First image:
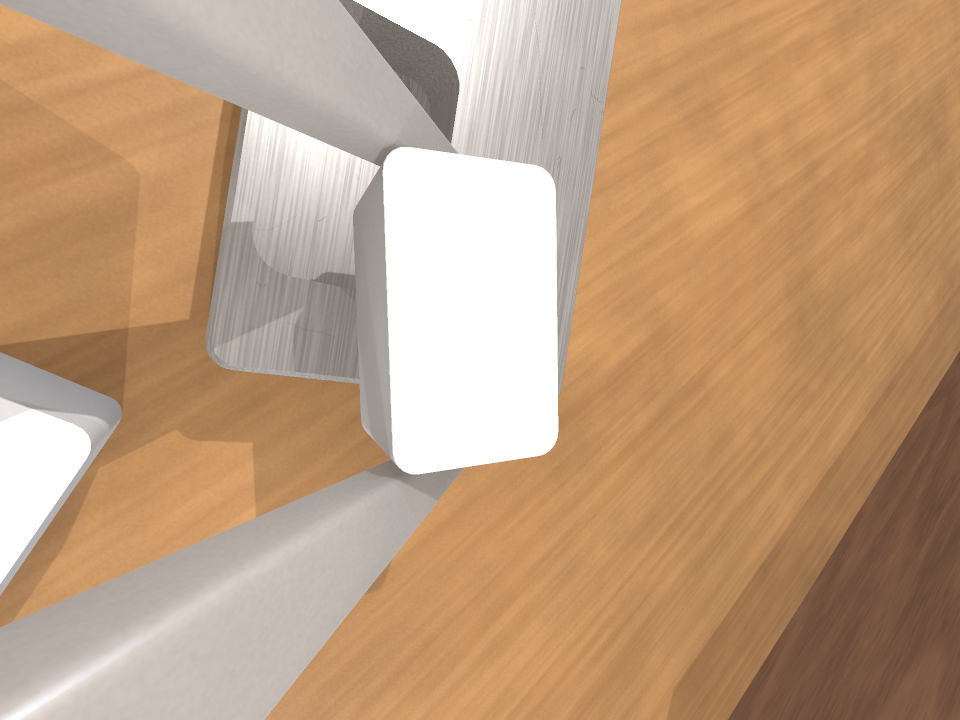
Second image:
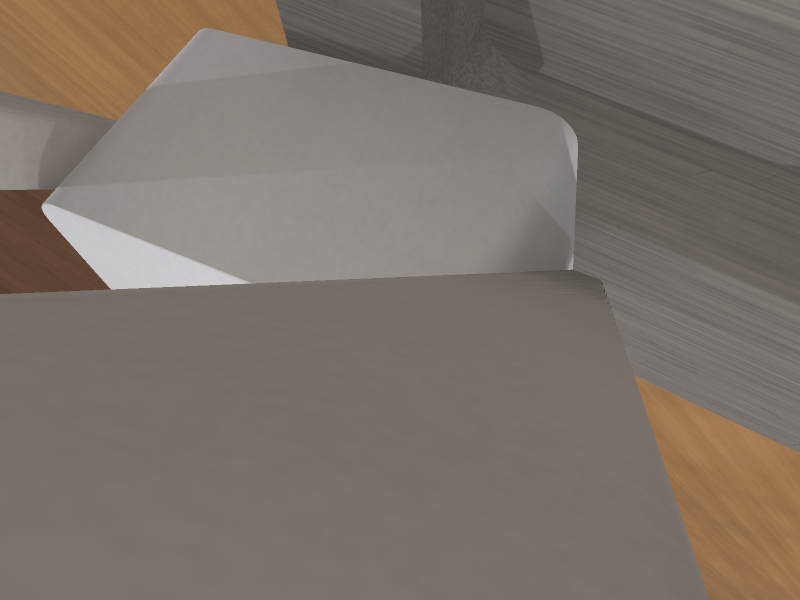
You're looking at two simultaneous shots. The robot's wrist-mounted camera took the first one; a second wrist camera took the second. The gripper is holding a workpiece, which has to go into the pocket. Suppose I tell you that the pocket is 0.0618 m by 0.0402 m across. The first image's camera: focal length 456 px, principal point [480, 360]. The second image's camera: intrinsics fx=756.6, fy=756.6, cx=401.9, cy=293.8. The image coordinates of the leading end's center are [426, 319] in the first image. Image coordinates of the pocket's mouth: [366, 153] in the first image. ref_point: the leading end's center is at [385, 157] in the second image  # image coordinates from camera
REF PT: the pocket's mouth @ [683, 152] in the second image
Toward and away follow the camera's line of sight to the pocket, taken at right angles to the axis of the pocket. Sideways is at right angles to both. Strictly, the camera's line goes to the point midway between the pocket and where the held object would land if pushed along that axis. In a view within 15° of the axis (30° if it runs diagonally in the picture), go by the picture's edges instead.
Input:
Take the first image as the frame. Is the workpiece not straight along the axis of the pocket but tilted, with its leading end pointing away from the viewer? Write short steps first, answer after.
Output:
Leading end at [426, 319]
30 mm back along its center line: [476, 314]
If it were straight, that would be at [492, 318]
The difference has a component of 12.9 px toward the viewer
At about 4.93 px/mm, that's 12.9 / 4.93 = 2.6 mm
Its tail end leans asin(2.6 / 30) = 5° that way, so its leading end points away from the viewer
Answer: yes

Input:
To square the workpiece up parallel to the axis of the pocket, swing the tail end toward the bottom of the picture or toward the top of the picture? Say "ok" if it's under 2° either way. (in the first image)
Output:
down

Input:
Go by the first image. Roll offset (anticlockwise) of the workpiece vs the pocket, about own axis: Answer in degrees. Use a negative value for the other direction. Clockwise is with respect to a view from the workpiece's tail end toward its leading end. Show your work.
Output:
Across its leading end, its midline runs from [422, 203] to [429, 430]
Matched to the pocket, that would run from [443, 207] to [409, 431]
So it's rolled about 11° anticlockwise
Answer: 11

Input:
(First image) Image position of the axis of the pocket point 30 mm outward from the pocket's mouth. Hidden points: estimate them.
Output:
[417, 97]

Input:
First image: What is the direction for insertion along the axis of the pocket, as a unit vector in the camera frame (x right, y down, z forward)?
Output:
[-0.50, -0.08, 0.86]

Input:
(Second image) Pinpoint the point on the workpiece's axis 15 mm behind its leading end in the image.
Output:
[330, 240]

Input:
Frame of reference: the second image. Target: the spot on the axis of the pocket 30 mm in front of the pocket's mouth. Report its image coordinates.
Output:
[569, 401]

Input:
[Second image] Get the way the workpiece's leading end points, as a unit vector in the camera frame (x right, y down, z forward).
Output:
[0.47, -0.78, 0.41]

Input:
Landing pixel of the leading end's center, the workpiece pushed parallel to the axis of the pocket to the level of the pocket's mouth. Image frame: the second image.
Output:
[401, 131]

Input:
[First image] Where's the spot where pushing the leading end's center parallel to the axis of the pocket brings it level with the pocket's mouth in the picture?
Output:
[418, 319]
